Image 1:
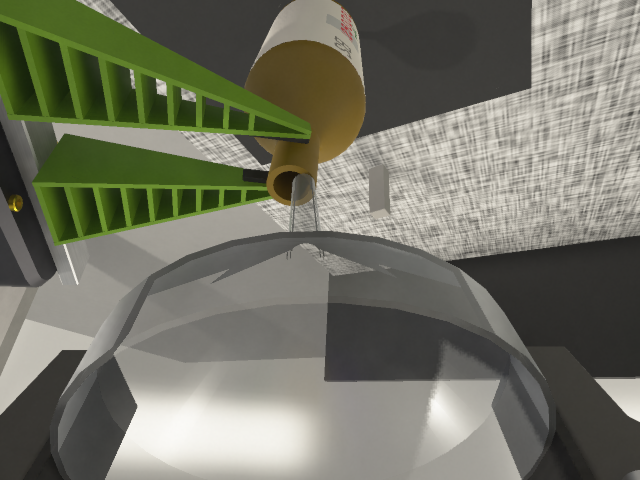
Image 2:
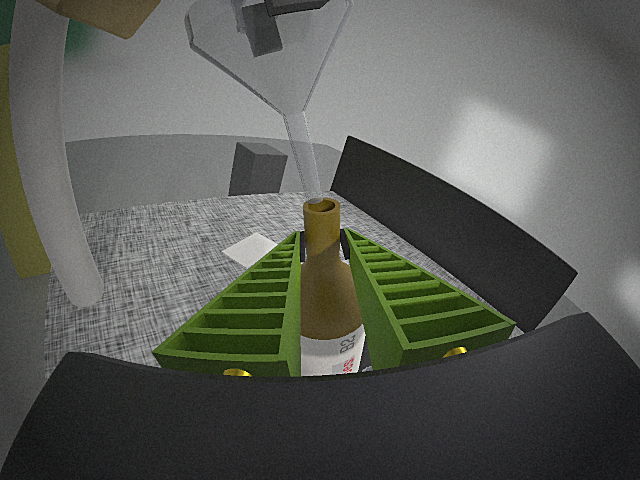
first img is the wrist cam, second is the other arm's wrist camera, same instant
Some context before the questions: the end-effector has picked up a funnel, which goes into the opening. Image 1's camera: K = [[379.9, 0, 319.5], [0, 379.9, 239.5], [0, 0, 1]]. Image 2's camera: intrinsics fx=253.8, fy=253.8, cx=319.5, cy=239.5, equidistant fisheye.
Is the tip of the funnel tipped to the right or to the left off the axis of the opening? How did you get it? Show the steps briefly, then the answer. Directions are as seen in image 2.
Tip at (315,200)
50 mm back along its center line: (286,82)
If it were straight, that would be at (310,79)
The difference has a component of 24.5 px to the left
At about 2.74 px/mm, that's 24.5 / 2.74 = 8.9 mm
Its back end leans asin(8.9 / 50) = 10° that way, so its tip points to the right
Final answer: right

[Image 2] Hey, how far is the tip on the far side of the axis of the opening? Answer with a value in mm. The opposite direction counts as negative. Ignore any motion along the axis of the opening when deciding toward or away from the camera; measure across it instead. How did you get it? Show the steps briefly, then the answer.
Image 2: tip at (315,200), opening at (321,205)
Image 1: tip at (303,183), opening at (291,186)
Let g be the gap along the axis, d the offset away from image 2's camera, and s the offset to the right in image 2
s ≈ -2.6 mm
In image 2 it looks 2.2 mm out along the axis: 0.89 g + 0.46 d + 0.01 s = 2.2
In image 1 it looks 3.6 mm across the axis (right is positive): 1.0 d - 0.07 s = 3.6
Solving: g = 0.7 mm, d = 3.4 mm
Final answer: 3.4

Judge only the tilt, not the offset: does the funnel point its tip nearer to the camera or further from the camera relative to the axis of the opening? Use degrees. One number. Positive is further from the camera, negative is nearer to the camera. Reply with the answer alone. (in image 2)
-3

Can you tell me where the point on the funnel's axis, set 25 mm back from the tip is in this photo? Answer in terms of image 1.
(304,226)

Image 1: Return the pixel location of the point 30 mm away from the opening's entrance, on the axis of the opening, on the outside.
(279,254)

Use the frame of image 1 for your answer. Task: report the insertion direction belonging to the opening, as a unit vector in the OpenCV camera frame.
[0.04, -0.69, 0.73]

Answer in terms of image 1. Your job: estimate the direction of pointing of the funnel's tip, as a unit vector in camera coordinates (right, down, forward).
[-0.05, -0.56, 0.83]

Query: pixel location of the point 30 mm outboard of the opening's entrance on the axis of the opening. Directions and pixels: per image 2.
(319,134)

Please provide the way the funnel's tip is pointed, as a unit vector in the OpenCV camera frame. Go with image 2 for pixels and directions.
[0.21, 0.82, 0.53]

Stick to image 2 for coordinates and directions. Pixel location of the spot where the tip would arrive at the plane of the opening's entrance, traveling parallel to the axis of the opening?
(315,202)

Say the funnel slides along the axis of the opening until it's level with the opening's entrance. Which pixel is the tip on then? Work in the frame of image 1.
(303,182)
